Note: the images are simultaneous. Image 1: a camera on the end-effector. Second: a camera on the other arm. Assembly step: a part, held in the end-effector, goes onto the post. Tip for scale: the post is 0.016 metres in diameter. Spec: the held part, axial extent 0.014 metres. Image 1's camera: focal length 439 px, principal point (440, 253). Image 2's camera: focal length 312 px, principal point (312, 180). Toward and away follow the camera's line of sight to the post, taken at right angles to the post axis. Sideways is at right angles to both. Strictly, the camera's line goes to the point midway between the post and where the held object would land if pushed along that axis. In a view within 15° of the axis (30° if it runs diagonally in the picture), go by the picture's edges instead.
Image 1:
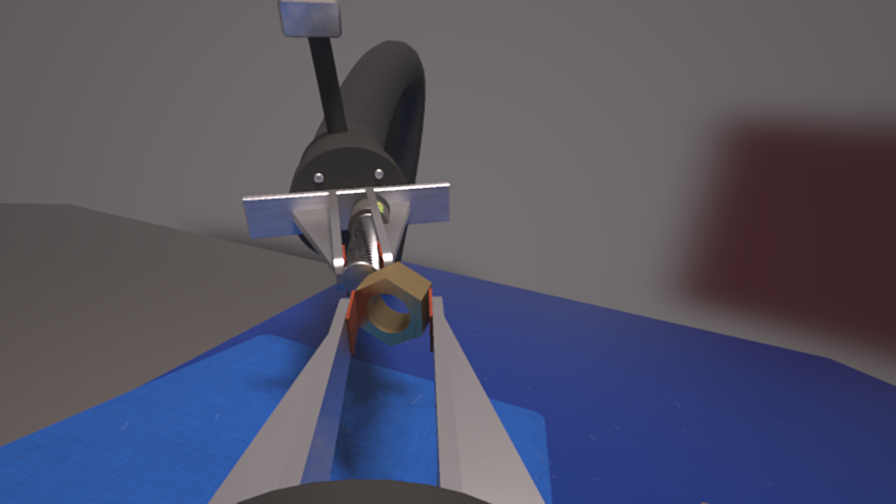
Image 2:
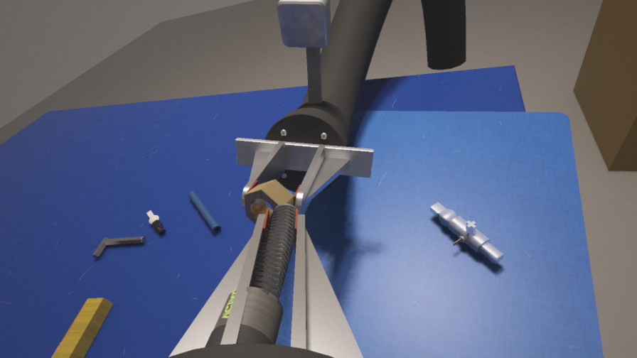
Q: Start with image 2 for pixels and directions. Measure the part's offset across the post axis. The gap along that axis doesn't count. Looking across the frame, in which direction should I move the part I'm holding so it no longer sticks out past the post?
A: To the right.
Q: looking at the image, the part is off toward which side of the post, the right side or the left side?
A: the left side
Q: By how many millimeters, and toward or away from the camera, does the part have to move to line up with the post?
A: 9 mm toward the camera.
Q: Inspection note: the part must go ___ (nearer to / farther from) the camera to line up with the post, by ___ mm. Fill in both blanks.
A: Nearer to, 9 mm
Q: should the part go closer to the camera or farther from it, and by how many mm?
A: closer to the camera, 9 mm
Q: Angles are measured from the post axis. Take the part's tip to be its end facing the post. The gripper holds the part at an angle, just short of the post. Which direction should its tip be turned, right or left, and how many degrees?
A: Right, 20 degrees
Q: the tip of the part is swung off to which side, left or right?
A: left
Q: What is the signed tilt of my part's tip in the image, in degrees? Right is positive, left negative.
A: -20°
